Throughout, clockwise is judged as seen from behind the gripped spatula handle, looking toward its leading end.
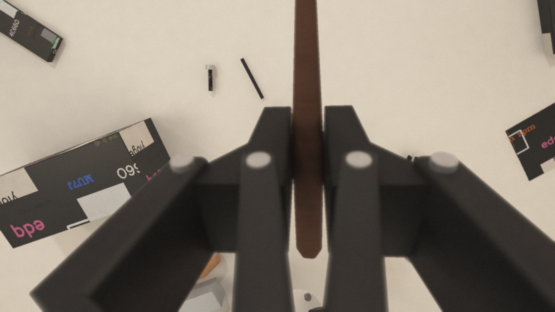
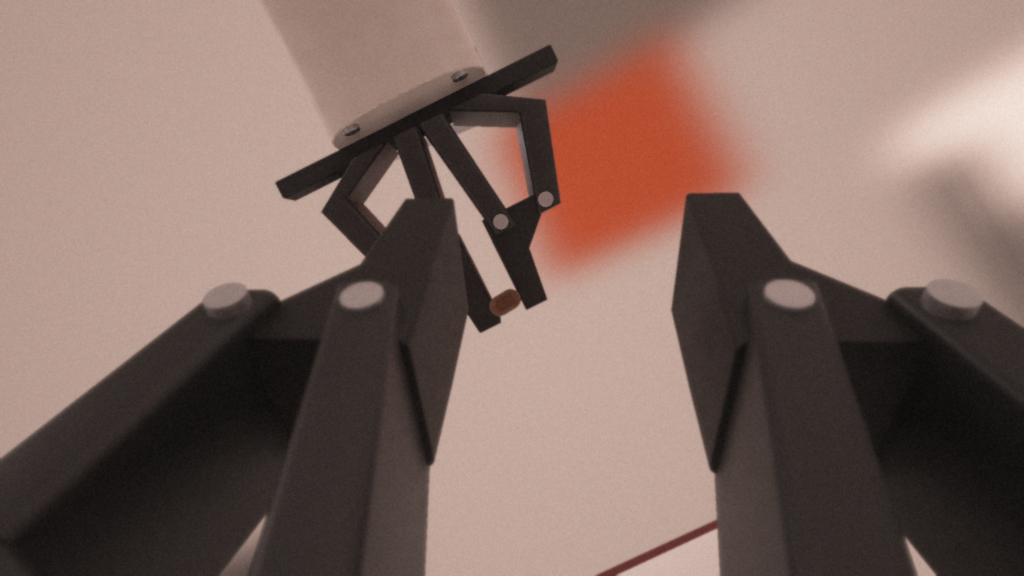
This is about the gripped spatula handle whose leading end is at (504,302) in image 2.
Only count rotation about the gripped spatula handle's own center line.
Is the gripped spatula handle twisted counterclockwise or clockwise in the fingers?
Clockwise
